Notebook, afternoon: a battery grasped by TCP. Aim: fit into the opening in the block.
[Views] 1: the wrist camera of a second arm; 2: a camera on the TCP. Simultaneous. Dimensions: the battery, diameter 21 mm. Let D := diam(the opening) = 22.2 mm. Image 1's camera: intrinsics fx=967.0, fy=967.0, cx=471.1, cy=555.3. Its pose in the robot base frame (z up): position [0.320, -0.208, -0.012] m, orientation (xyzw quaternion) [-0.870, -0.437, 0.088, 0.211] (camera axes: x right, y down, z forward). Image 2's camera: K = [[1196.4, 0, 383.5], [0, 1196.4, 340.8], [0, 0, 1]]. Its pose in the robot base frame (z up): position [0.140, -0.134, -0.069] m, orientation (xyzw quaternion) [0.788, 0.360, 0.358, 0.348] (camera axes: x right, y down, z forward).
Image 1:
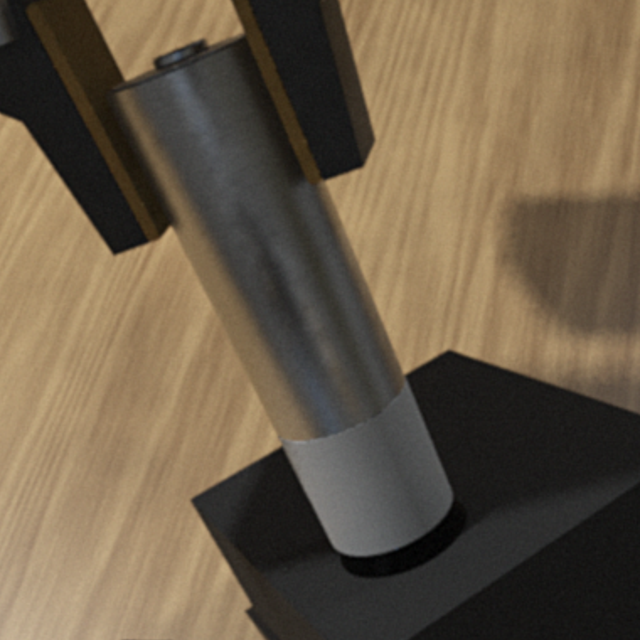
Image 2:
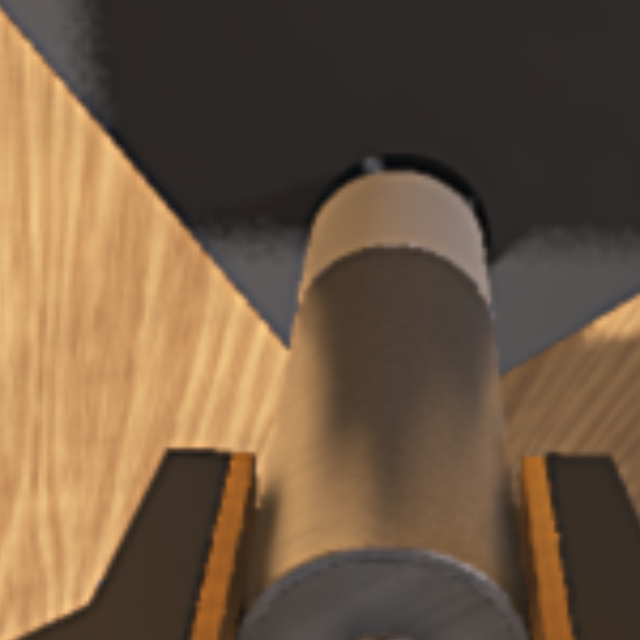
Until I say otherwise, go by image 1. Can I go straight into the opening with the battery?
Yes. It's lined up and straight, so guide it straight in.
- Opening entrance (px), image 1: (402, 535)
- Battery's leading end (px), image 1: (392, 516)
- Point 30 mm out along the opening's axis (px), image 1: (329, 373)
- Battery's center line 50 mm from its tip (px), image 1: (255, 217)
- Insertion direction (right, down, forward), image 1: [0.32, 0.78, 0.54]
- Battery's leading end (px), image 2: (396, 252)
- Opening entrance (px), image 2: (399, 238)
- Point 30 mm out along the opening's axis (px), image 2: (396, 357)
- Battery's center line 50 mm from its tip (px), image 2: (388, 497)
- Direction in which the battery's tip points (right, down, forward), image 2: [0.02, -0.48, 0.88]
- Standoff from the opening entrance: 3.9 mm
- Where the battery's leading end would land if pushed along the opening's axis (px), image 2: (396, 239)
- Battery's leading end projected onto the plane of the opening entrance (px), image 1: (400, 536)
